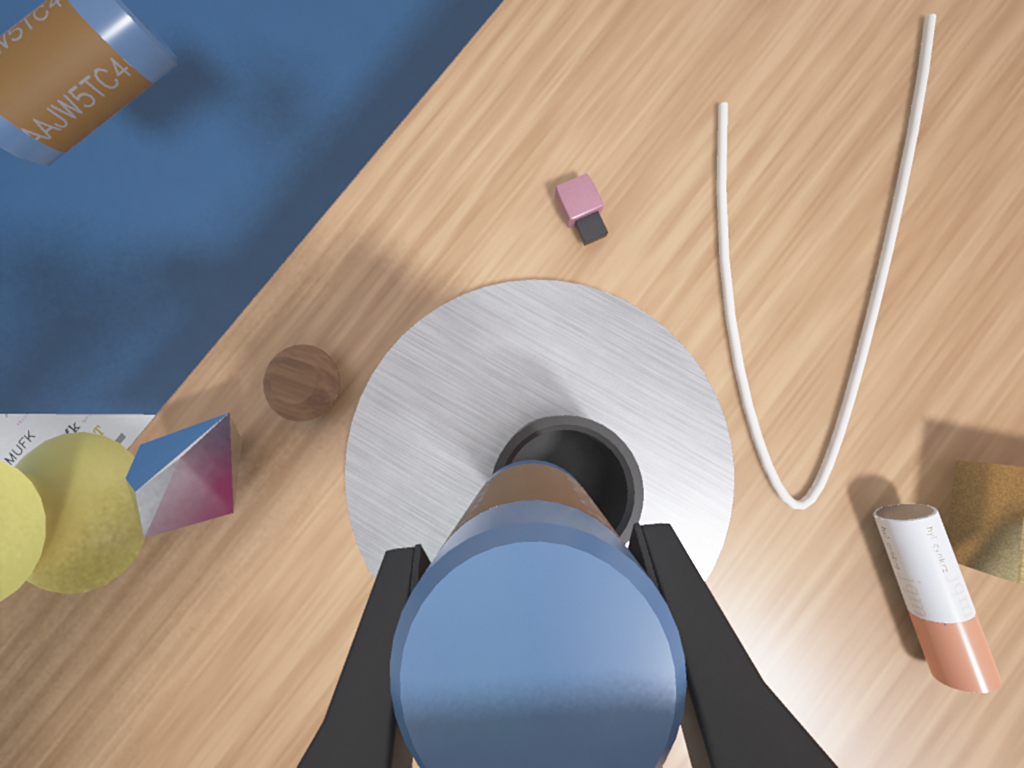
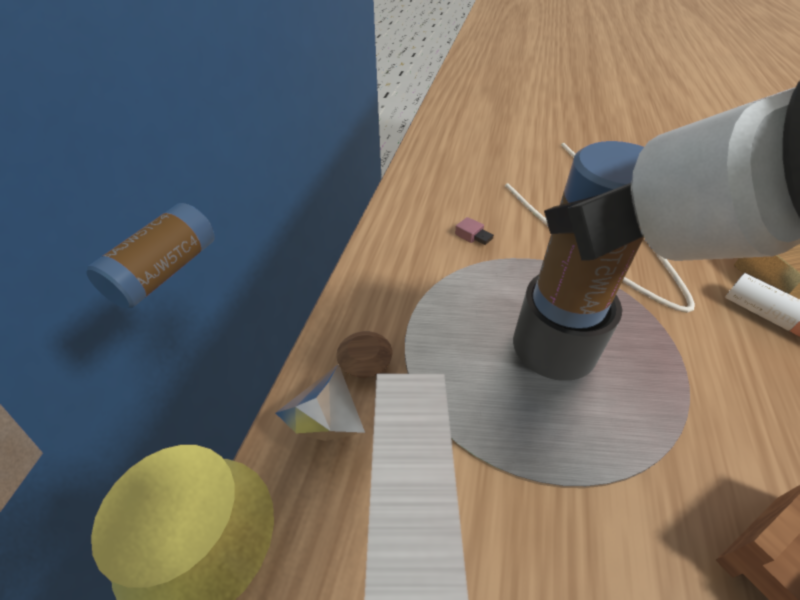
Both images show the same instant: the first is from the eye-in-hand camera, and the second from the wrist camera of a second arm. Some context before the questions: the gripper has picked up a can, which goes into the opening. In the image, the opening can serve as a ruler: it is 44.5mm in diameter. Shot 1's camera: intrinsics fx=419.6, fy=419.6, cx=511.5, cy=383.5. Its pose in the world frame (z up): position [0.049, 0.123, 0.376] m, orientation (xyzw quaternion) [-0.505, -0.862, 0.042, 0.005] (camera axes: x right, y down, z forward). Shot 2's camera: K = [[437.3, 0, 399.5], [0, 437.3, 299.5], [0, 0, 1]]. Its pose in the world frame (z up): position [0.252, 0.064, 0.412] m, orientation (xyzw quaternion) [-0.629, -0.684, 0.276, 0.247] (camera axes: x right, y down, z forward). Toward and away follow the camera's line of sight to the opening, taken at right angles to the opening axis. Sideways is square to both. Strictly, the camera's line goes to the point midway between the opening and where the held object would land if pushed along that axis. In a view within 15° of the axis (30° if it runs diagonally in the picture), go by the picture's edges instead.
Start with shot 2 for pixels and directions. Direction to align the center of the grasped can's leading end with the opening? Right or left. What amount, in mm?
1.7 mm right
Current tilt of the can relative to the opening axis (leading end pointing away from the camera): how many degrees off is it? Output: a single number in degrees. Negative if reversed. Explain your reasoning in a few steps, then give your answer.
If it were straight, the can would be seen about 47° from end-on
It's seen about 46° from end-on
Its tail end leans 47 - 46 = 1° closer to the camera, so its leading end points farther from the camera
Final answer: 1
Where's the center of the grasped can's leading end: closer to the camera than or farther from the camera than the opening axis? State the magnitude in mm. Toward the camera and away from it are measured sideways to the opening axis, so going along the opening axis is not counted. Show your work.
Leading end at (568, 302), opening at (573, 300)
Gap along the axis ≈ 10.2 mm
Pushed straight in, it lands at (563, 315)
Its miss has a component of 17.0 px closer to the camera
Scale that way ≈ 1.19 px/mm
Offset = 17.0 / 1.19 = 14.3 mm
Final answer: 14.3 mm closer
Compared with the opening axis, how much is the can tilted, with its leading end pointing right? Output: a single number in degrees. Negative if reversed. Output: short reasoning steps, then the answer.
Leading end at (568, 302)
50 mm back along its center line: (596, 231)
If it were straight, that would be at (597, 231)
The difference has a component of 0.4 px left
At about 2.24 px/mm, that's 0.4 / 2.24 = 0.2 mm
Its tail end leans asin(0.2 / 50) = 0° that way
Final answer: 0
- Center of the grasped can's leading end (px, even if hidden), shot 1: (532, 519)
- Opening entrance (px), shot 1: (566, 492)
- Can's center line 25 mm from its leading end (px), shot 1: (532, 541)
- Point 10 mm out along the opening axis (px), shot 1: (569, 497)
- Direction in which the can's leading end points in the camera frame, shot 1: [0.04, 0.08, 1.00]
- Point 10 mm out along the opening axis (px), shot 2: (578, 288)
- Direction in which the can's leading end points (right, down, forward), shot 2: [0.02, 0.68, 0.73]
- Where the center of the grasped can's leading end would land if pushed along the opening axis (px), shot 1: (531, 512)
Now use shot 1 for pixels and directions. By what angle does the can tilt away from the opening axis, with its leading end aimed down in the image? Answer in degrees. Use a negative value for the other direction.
0
